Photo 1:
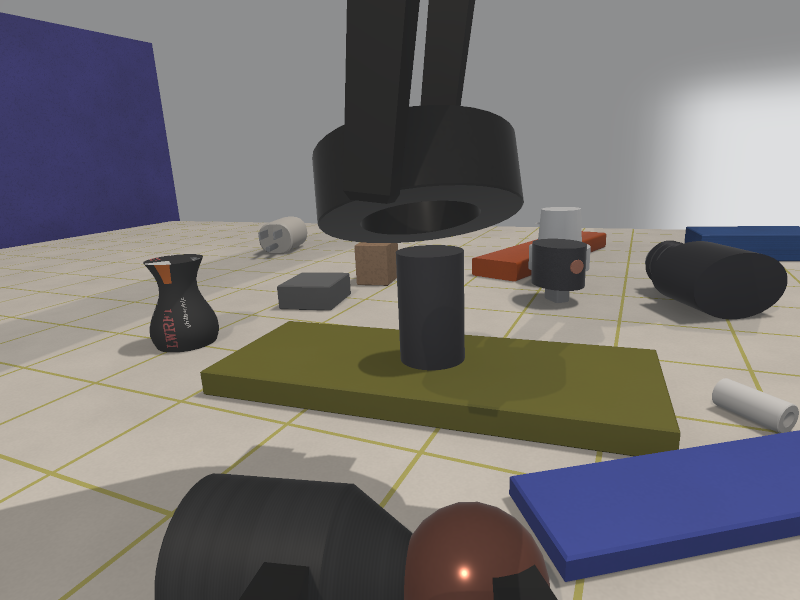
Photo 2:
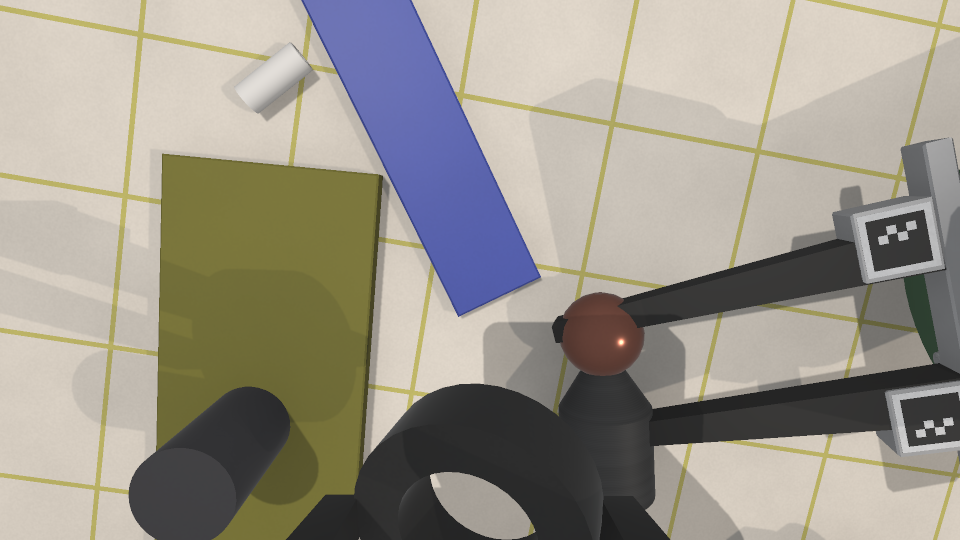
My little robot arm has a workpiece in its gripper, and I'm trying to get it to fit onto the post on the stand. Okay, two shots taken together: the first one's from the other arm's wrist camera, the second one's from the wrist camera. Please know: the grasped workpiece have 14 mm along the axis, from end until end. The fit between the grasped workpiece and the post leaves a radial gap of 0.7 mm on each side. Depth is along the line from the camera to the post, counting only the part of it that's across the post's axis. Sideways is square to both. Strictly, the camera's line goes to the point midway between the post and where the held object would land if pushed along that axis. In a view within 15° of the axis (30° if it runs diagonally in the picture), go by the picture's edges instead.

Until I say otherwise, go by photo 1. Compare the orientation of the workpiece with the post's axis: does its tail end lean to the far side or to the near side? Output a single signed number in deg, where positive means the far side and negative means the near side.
22

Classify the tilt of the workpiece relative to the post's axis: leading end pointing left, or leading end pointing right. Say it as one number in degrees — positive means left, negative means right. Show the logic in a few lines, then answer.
Leading end at [420, 219]
10 mm back along its center line: [415, 171]
If it were straight, that would be at [418, 168]
The difference has a component of 3.7 px left
At about 5.01 px/mm, that's 3.7 / 5.01 = 0.7 mm
Its tail end leans asin(0.7 / 10) = 4° that way, so its leading end points right
Answer: -4

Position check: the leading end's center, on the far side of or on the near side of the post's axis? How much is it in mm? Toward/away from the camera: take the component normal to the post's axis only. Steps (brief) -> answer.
Photo 1: leading end at [420, 219], post at [429, 250]
Photo 2: leading end at [490, 483], post at [182, 497]
Let g be the gap along the axis, d the offset away from photo 1's camera, and s the offset to the right in photo 1
s ≈ -2.1 mm
In photo 1 it looks 6.4 mm out along the axis: 0.98 g + 0.18 d = 6.4
In photo 2 it looks 39.7 mm across the axis (right is positive): -0.57 d - 0.82 s = 39.7
Solving: g = 18.8 mm, d = -66.6 mm
Answer: 66.6 mm to the near side

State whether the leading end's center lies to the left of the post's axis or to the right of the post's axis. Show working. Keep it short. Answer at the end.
Leading end at [420, 219], post at [429, 250]
Gap along the axis ≈ 18.7 mm
Pushed straight on, it lands at [423, 308]
Its miss has a component of 7.7 px left
Scale that way ≈ 3.66 px/mm
Offset = 7.7 / 3.66 = 2.1 mm
Answer: Left
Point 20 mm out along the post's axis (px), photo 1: [427, 190]
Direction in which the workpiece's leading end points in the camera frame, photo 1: [0.10, 0.99, -0.11]
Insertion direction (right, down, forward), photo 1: [0.04, 0.96, 0.27]
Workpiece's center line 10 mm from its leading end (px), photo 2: [473, 521]
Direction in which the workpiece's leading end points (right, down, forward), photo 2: [0.30, -0.27, 0.91]
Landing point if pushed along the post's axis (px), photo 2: [484, 439]
